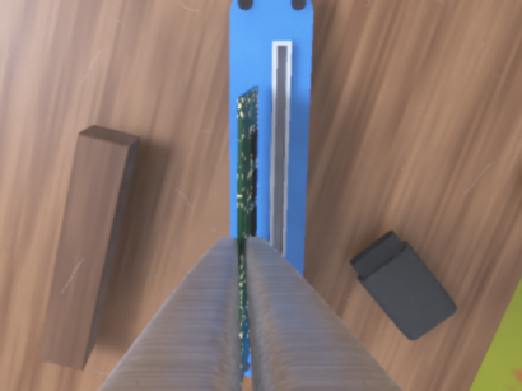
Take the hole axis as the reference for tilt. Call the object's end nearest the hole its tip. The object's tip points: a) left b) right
b
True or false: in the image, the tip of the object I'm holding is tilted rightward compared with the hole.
True
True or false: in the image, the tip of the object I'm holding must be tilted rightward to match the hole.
False
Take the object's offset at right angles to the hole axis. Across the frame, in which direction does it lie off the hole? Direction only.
left
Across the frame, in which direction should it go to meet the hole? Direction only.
right
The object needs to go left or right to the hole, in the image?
Right
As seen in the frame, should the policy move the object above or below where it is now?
Above
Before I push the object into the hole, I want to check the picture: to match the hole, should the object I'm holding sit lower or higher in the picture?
higher
